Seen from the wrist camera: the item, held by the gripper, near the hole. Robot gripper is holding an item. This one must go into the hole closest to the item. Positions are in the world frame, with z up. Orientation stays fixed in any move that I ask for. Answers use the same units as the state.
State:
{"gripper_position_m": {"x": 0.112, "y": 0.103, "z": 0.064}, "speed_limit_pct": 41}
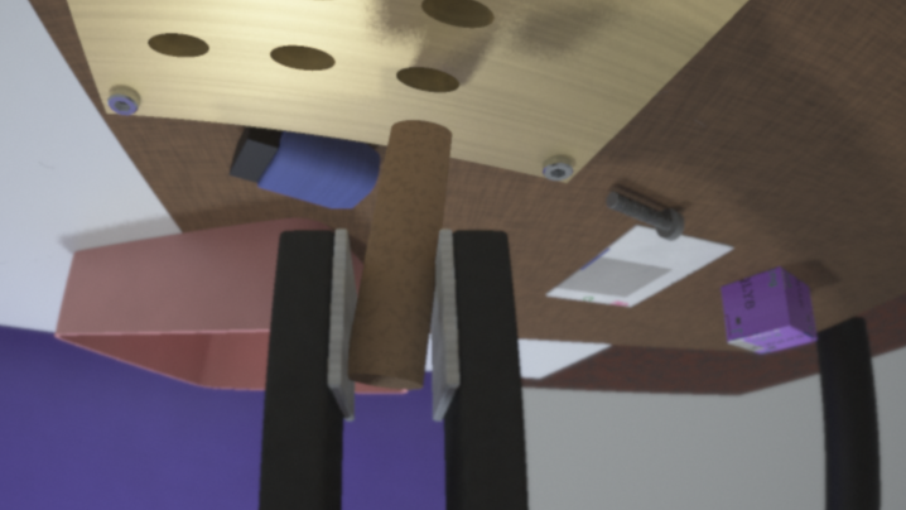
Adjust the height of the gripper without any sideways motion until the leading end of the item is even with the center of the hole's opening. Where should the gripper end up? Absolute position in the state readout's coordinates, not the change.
{"x": 0.112, "y": 0.103, "z": 0.056}
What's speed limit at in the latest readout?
41%
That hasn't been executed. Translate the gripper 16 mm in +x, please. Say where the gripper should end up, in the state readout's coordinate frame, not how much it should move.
{"x": 0.128, "y": 0.103, "z": 0.064}
